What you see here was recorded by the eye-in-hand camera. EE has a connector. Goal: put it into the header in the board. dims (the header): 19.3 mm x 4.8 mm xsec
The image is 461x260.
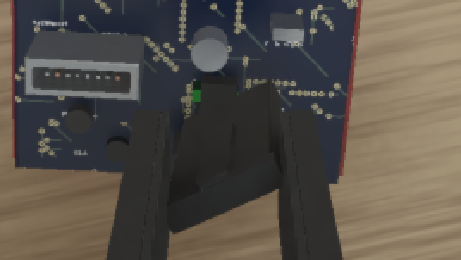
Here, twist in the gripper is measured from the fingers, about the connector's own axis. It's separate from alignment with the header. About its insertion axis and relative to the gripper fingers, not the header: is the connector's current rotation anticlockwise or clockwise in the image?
anticlockwise

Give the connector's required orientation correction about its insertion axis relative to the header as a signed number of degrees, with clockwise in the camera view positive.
32°

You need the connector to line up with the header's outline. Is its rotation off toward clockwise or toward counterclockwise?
It's off toward counterclockwise.

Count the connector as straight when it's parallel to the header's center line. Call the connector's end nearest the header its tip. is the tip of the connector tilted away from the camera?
yes

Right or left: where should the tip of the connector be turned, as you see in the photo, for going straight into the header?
left

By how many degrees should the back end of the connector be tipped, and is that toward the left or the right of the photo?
4°, toward the right.

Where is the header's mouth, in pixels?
(81, 80)

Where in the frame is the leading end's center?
(232, 108)

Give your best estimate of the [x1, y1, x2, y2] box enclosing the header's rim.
[32, 66, 130, 93]

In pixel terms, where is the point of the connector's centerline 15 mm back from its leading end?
(227, 152)

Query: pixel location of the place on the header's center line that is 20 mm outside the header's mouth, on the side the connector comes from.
(60, 141)

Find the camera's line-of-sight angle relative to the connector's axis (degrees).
29

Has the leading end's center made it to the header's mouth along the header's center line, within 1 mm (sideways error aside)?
no

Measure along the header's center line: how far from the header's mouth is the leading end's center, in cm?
0.49 cm

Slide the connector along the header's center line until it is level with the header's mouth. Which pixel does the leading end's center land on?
(232, 94)
